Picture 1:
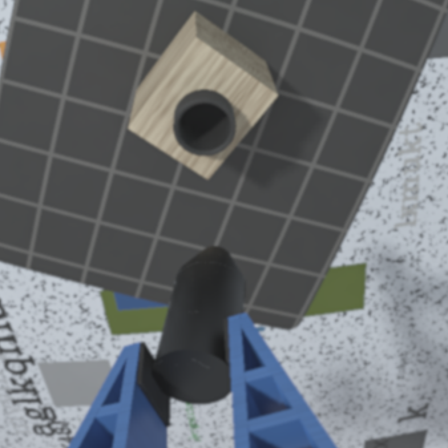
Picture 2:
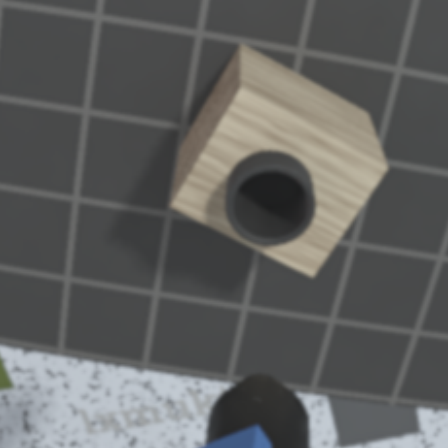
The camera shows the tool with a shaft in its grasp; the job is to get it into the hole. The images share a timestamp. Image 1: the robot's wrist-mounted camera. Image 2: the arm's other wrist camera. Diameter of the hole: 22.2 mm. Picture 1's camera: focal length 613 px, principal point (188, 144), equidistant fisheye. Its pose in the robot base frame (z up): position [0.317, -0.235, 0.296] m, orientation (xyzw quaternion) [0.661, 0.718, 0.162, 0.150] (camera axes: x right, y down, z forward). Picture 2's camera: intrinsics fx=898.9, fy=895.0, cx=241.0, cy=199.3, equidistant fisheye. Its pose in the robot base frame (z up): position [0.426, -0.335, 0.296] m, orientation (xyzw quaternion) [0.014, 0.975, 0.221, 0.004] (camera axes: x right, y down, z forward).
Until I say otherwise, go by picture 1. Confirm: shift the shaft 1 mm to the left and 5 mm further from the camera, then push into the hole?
Not yet. That move goes the wrong way. Tilt the shaft's back end 8 deg to the right, pivoting on its tip. Move the shaft 1 mm to the left and 5 mm nearer to the camera. Then push it straight in.
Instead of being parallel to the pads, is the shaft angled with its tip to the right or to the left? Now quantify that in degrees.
right, 8 deg
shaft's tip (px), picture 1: (215, 259)
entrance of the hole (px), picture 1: (204, 128)
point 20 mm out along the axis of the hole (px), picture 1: (205, 149)
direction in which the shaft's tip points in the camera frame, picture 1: [0.15, -0.44, 0.88]
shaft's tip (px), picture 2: (259, 394)
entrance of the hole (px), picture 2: (270, 207)
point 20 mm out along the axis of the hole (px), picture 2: (272, 239)
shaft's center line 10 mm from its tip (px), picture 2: (258, 418)
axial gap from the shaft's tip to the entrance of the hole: 86 mm
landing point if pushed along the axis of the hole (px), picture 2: (255, 212)
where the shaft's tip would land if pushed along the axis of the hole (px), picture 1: (207, 138)
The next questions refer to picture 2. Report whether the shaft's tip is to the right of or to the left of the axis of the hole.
left
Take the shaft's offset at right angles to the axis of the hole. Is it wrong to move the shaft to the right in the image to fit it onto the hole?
No
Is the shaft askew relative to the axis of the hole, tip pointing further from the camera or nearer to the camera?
further
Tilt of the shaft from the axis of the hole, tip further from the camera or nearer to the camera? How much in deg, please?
further, 8 deg
